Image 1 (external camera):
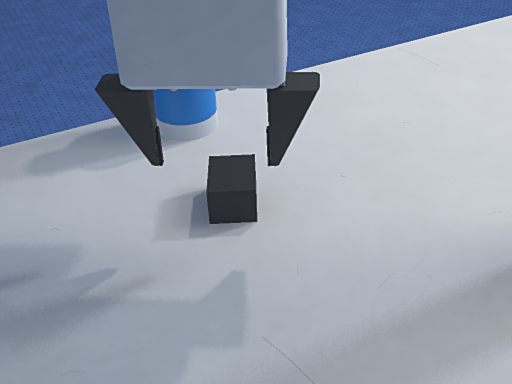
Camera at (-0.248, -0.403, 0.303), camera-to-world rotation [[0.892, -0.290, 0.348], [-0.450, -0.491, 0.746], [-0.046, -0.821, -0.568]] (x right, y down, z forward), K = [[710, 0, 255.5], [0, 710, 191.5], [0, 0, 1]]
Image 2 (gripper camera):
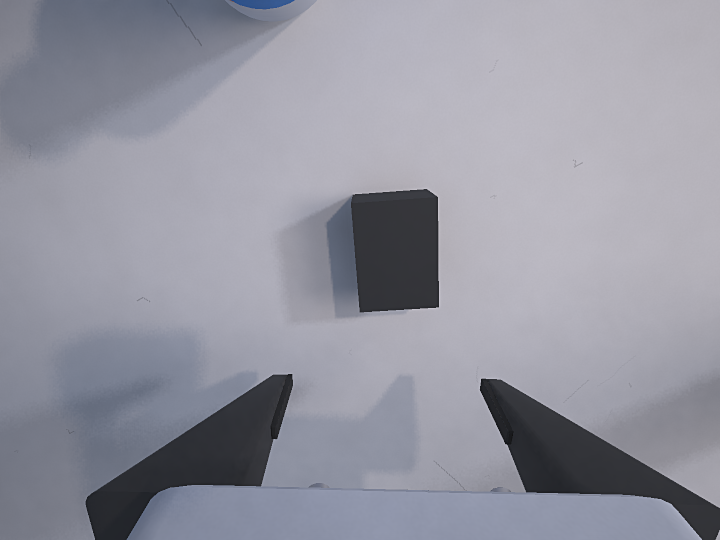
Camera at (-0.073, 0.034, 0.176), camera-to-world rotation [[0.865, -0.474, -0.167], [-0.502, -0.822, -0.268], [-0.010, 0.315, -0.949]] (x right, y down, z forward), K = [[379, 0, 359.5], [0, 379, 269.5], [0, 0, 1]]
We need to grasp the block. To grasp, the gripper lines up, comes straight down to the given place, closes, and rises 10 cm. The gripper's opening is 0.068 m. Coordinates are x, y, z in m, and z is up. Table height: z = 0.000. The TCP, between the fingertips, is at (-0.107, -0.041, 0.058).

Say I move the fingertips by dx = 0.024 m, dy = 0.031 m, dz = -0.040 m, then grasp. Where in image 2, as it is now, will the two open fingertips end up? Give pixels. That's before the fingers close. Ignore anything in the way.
(317, 247) and (475, 250)

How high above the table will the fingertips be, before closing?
0.019 m

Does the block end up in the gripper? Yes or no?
Yes
